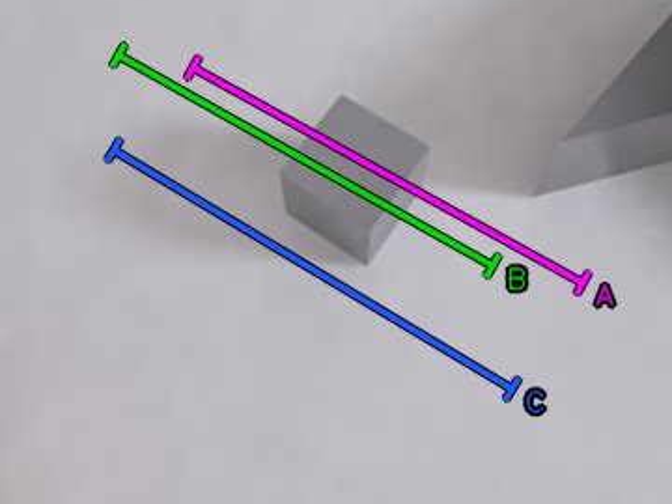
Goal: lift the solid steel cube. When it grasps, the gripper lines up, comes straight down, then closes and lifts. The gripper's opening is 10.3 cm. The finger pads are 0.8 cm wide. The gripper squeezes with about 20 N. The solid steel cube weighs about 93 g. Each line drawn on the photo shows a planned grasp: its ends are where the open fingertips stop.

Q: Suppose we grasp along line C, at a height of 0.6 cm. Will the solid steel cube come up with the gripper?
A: No.
